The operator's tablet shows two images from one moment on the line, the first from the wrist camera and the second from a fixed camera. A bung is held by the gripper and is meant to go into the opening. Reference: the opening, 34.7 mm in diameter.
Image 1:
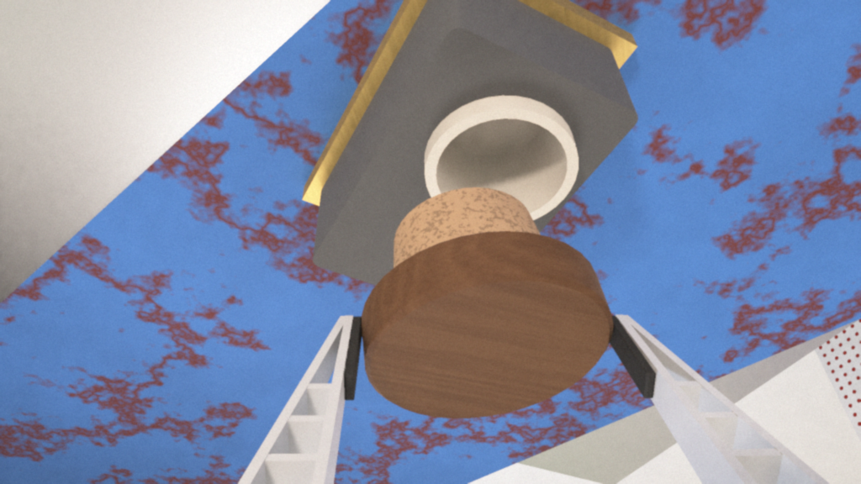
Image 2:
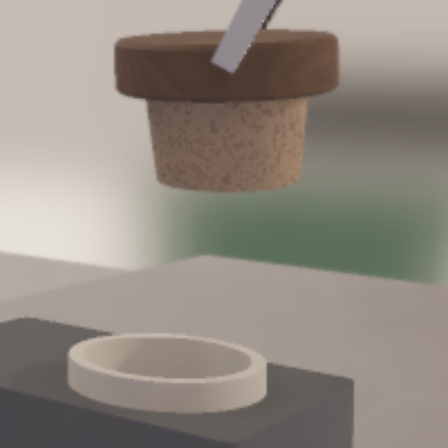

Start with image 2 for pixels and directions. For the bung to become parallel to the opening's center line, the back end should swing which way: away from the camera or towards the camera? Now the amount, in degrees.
away, 6°
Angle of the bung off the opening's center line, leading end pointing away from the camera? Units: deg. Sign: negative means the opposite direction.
6
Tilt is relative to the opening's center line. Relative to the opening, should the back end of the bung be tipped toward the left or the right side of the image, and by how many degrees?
Toward the right side, 3 degrees
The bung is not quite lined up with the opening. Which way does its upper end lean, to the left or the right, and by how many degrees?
To the left, 3°
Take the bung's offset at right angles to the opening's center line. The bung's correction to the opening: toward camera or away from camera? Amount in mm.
Toward camera, 12.4 mm.
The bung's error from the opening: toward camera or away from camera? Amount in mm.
Away from camera, 12.4 mm.
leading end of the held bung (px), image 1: (463, 239)
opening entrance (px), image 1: (501, 172)
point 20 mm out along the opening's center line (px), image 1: (509, 225)
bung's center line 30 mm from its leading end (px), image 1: (490, 355)
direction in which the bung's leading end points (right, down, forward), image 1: [-0.14, -0.73, 0.67]
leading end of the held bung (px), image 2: (227, 177)
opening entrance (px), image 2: (166, 356)
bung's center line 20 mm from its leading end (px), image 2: (225, 86)
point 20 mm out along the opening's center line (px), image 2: (169, 258)
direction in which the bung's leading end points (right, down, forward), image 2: [0.04, 1.00, 0.09]
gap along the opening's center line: 36.1 mm
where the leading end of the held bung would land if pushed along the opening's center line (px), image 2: (223, 345)
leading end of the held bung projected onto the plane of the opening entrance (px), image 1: (455, 138)
